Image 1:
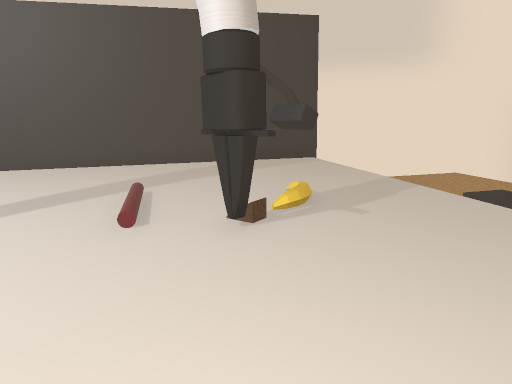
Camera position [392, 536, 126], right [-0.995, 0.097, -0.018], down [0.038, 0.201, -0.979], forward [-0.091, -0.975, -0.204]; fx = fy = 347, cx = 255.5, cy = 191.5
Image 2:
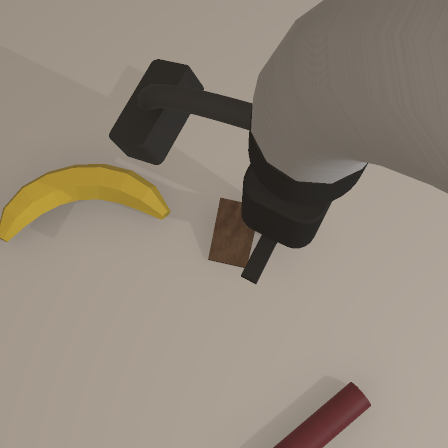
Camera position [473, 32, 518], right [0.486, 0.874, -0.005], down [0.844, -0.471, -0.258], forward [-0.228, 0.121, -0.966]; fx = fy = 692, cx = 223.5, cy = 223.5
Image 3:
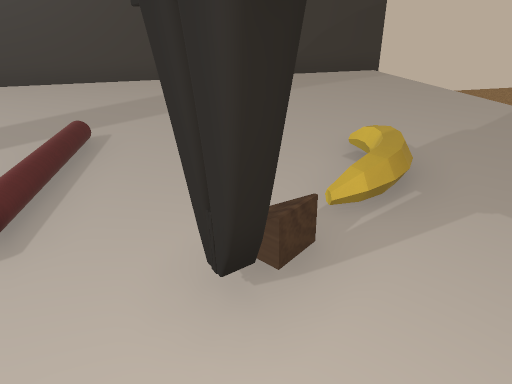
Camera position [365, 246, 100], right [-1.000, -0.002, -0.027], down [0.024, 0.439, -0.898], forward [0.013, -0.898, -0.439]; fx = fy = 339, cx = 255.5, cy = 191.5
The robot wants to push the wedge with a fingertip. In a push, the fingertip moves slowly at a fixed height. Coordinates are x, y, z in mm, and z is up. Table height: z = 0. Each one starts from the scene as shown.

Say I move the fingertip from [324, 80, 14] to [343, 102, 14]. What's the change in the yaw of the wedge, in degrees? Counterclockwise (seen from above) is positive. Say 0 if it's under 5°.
-21

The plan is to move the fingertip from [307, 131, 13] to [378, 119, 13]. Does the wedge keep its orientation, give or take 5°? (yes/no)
no

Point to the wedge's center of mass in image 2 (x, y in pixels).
[235, 227]

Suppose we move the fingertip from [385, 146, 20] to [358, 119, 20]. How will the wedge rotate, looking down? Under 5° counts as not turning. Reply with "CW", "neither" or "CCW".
CCW

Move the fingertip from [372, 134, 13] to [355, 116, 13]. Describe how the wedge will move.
It slides, and turns counterclockwise by about 25° (seen from above).

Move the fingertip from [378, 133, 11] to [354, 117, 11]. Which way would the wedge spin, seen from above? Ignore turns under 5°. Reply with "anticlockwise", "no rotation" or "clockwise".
anticlockwise

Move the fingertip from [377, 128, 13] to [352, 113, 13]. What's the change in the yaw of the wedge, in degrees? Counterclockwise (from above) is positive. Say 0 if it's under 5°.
34
